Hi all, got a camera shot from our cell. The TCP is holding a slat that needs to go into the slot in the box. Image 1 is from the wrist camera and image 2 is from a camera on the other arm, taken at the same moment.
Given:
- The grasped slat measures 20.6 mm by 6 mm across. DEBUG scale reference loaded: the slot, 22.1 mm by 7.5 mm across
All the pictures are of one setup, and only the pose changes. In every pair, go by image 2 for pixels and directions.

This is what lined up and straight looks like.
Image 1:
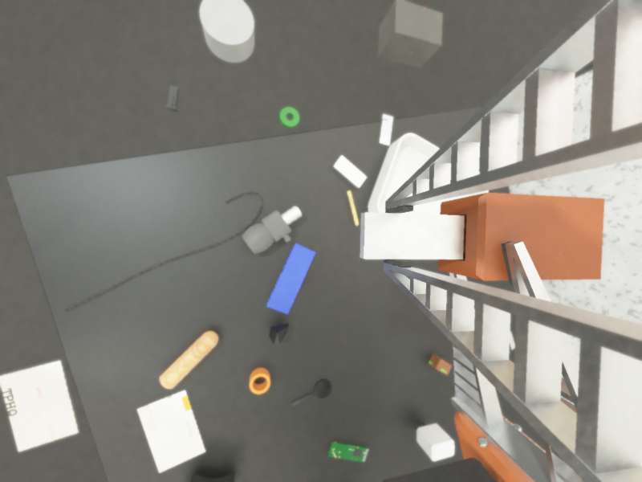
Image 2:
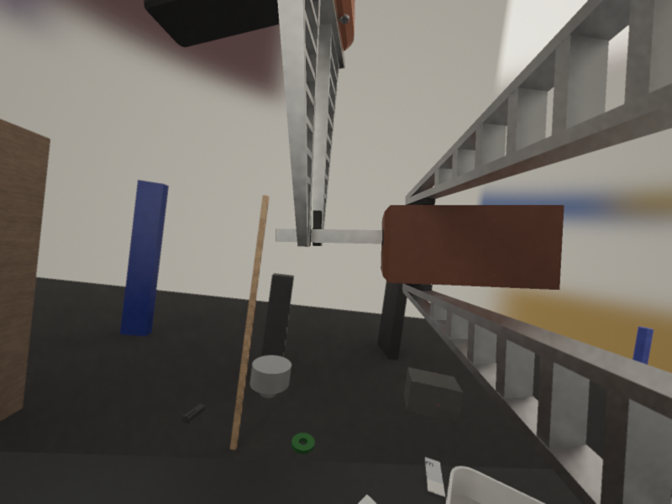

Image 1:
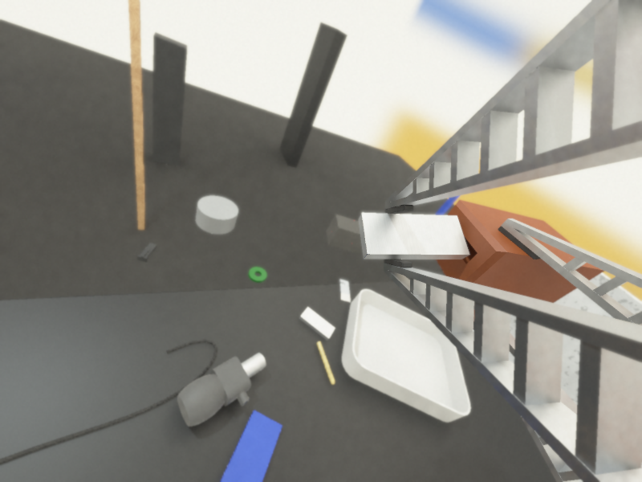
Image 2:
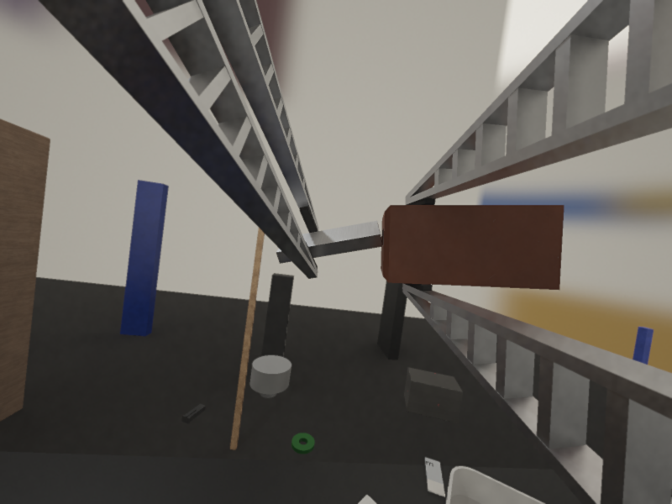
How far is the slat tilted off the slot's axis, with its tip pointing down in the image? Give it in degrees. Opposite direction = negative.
-11
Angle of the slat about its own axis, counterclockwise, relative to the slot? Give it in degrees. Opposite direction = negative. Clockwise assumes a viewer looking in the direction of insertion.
-22
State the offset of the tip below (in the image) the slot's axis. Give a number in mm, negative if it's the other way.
-2.3
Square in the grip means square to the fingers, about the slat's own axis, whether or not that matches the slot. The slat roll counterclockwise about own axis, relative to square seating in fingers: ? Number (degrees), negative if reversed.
27
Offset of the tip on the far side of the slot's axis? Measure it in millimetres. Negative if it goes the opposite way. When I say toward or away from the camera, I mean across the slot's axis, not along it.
0.8
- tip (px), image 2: [379, 232]

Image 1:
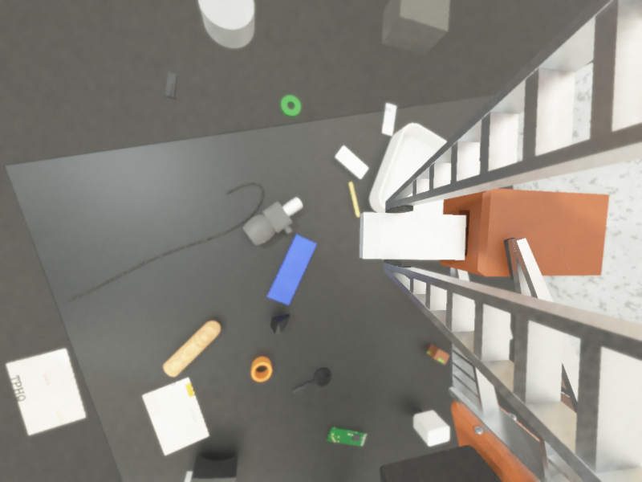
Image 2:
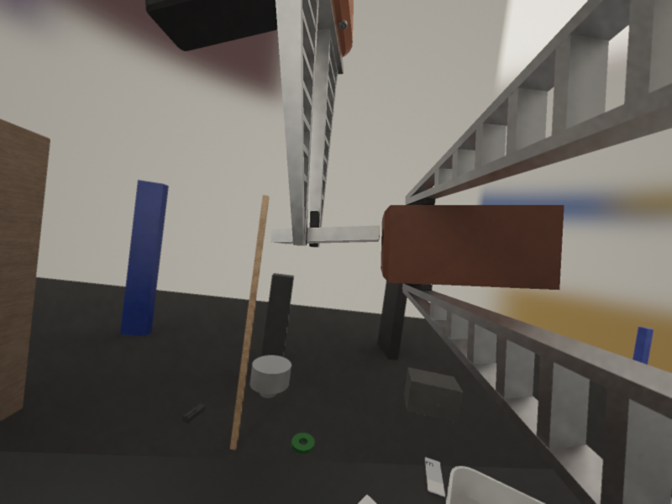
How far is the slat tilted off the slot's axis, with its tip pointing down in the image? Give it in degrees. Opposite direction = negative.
-3
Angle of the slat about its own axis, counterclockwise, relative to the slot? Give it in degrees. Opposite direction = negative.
2
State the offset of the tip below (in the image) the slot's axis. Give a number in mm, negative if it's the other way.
-1.5
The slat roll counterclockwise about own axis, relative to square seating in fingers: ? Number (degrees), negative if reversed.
0
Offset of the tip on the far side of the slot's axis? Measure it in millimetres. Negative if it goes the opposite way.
-2.2
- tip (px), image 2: [378, 234]

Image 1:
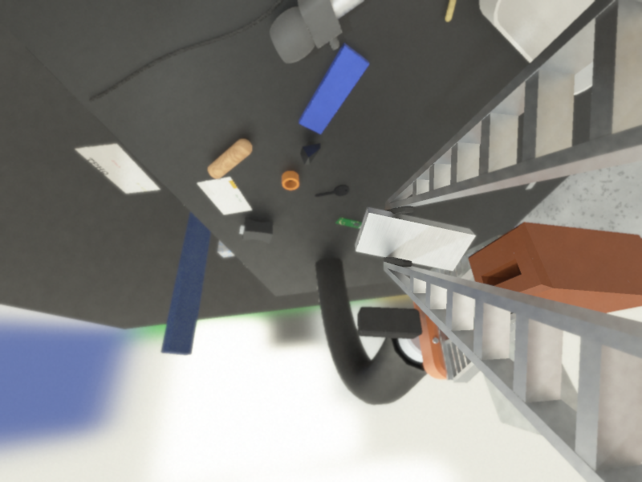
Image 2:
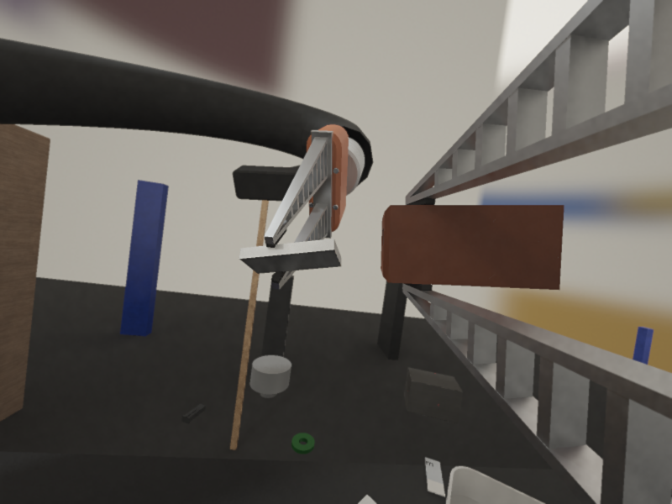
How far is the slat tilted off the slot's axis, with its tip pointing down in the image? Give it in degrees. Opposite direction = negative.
-7
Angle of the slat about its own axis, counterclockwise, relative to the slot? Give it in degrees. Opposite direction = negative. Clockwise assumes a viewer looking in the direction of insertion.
28
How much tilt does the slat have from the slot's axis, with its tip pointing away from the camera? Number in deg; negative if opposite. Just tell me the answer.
-1
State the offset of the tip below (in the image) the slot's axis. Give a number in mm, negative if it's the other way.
8.2
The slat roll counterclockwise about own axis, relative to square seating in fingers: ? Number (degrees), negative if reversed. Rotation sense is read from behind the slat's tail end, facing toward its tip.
-31
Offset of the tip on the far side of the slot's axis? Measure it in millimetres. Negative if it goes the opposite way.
6.2
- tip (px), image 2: [338, 253]

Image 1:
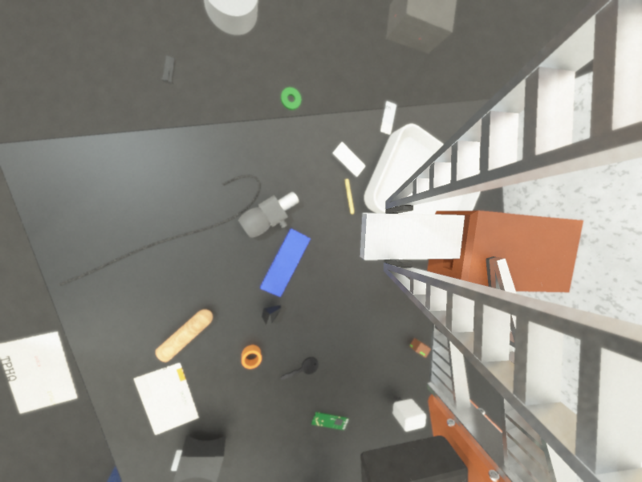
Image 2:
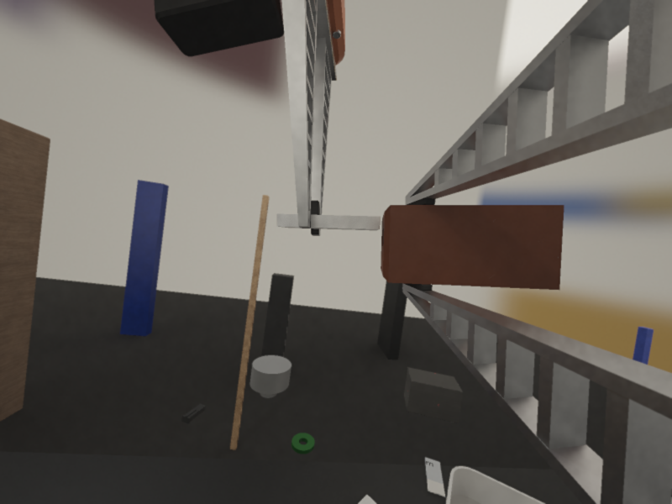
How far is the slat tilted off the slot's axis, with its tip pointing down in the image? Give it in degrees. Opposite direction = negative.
1
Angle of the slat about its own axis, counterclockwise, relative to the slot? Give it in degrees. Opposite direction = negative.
-1
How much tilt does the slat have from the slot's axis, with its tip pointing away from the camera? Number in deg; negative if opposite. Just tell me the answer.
3
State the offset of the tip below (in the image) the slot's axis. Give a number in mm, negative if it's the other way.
-6.6
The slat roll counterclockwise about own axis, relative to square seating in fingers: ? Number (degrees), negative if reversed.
-7
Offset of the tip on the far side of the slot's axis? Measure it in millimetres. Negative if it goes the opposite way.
7.1
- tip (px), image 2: [378, 224]
